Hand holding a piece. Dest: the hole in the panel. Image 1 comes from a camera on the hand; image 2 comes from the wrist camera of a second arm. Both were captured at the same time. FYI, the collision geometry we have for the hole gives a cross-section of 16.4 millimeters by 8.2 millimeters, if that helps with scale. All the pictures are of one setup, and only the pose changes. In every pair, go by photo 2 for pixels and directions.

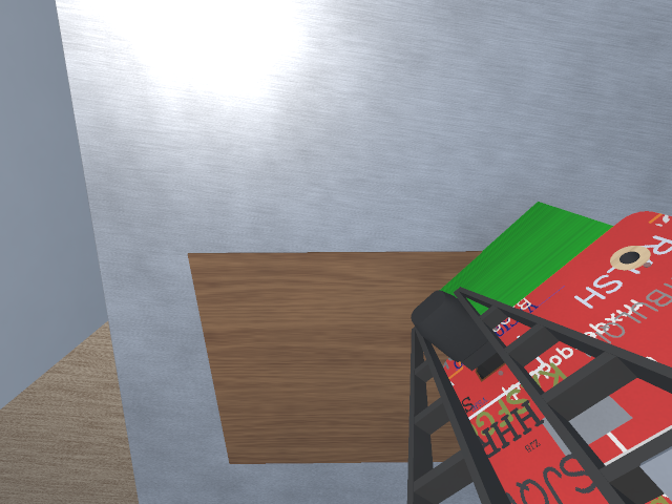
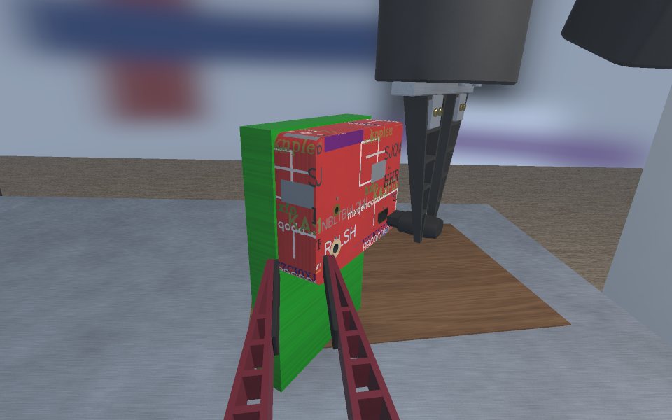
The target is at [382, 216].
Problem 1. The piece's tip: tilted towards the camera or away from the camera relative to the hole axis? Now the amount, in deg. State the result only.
0°

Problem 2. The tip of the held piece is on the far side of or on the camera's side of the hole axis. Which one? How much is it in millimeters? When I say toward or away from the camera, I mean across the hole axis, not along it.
0 mm

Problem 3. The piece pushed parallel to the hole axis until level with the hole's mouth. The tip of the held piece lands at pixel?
[382, 216]

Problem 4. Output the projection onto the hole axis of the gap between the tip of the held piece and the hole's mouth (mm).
6 mm

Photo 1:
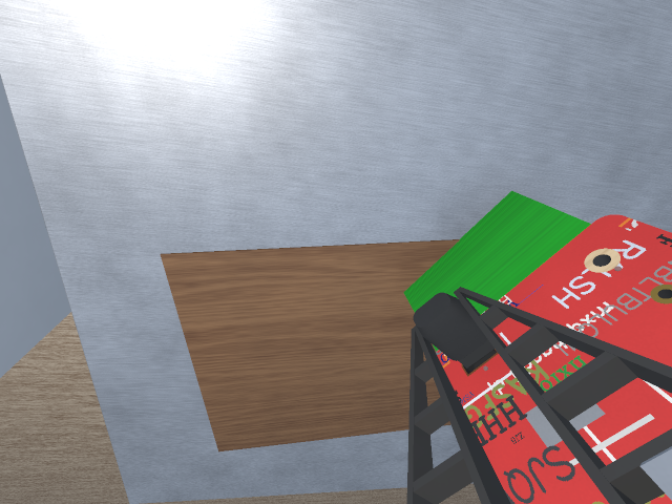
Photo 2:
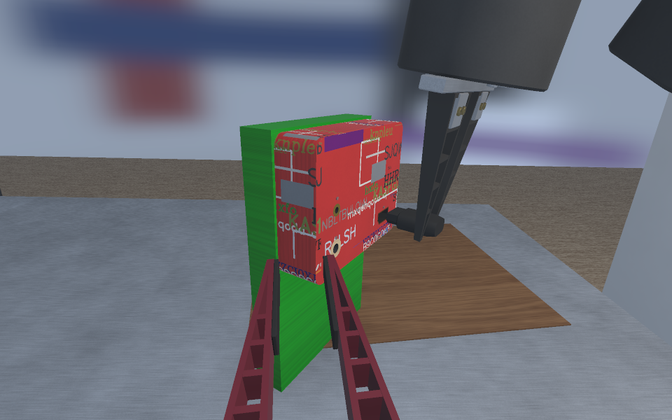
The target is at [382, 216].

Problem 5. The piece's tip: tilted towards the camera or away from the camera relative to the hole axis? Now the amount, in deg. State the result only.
Away, 3°

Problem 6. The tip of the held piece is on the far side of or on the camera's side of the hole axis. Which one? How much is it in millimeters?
Camera's side, 4 mm

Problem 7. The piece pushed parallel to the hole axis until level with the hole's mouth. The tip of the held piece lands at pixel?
[381, 212]

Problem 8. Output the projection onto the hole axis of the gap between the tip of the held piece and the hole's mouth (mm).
8 mm

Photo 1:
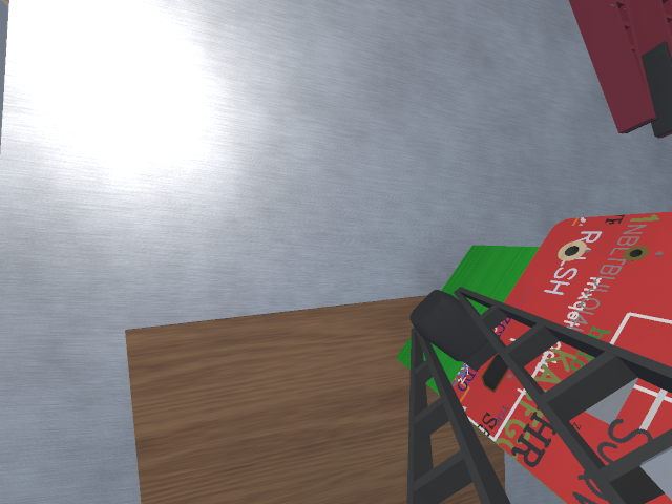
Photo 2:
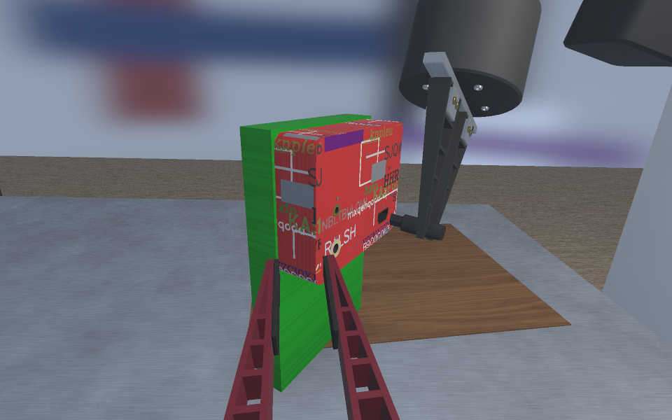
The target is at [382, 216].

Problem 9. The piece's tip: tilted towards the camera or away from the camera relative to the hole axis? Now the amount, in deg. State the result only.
Towards, 3°

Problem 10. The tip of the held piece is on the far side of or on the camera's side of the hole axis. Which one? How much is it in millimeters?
Camera's side, 2 mm

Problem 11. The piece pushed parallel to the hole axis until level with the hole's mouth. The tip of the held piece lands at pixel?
[381, 217]

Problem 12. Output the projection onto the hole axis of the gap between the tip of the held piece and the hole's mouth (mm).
9 mm

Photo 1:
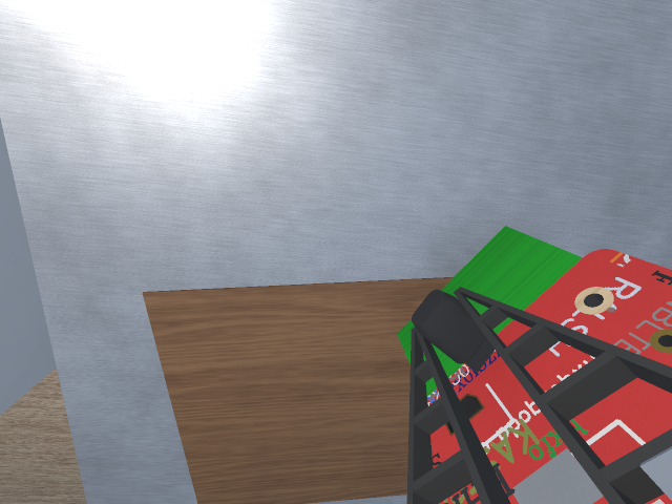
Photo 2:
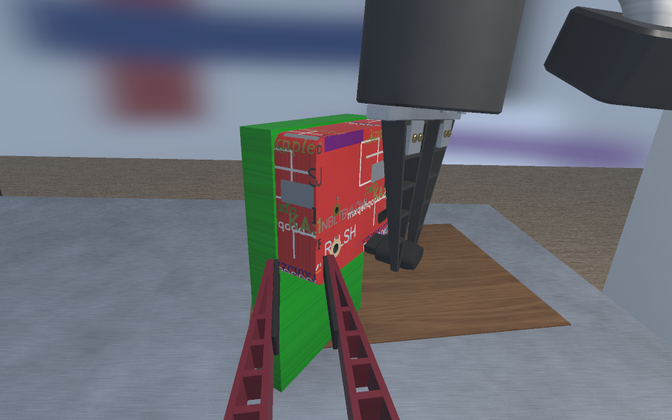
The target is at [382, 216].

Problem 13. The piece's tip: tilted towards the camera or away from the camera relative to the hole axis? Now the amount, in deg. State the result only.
0°

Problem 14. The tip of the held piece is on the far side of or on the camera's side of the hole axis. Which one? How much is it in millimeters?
Camera's side, 14 mm

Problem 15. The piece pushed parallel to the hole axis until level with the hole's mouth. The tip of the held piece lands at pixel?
[368, 242]

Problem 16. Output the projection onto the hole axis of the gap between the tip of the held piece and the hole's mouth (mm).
1 mm

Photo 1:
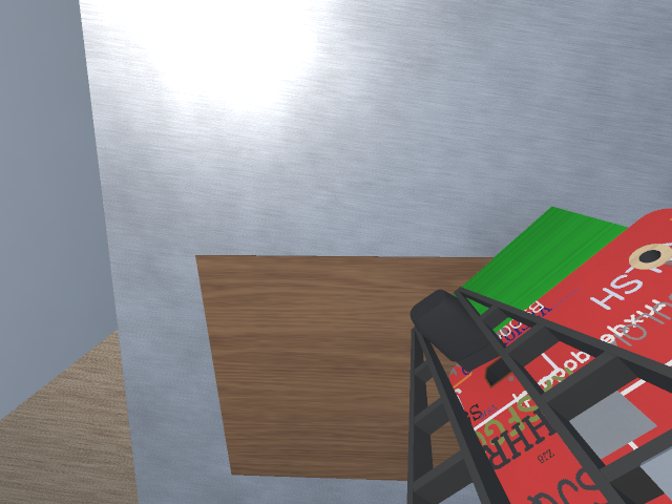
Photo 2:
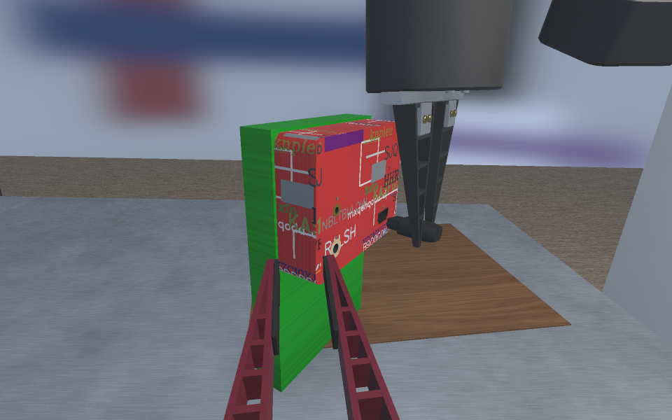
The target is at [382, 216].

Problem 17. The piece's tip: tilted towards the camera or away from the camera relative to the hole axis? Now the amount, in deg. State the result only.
Away, 2°

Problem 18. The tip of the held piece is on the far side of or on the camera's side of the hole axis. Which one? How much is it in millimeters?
Far side, 5 mm

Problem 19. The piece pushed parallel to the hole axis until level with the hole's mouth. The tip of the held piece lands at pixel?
[384, 220]

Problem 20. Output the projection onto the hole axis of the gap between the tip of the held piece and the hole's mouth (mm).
5 mm

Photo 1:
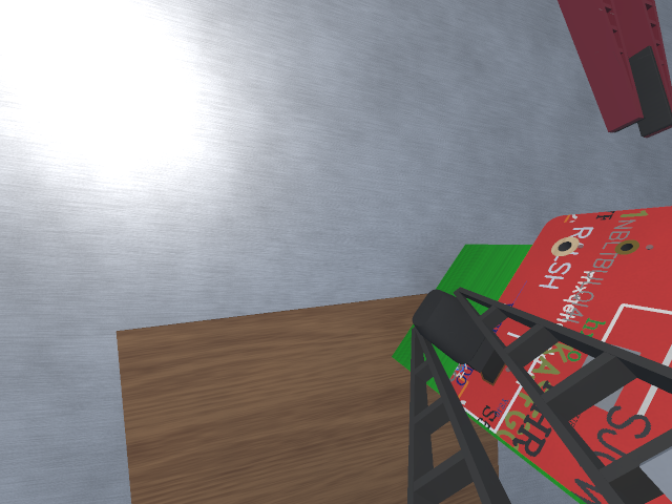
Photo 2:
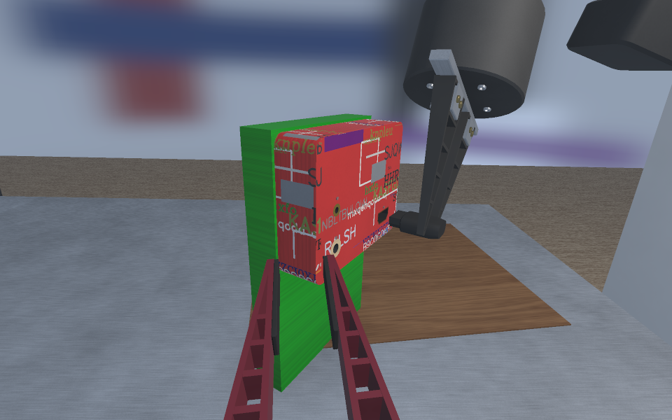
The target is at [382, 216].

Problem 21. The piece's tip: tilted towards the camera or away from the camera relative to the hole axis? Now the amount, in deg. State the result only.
0°

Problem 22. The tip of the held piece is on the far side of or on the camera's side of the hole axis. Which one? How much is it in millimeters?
0 mm

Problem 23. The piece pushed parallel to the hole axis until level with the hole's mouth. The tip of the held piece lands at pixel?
[382, 215]

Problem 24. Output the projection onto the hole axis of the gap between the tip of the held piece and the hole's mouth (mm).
8 mm
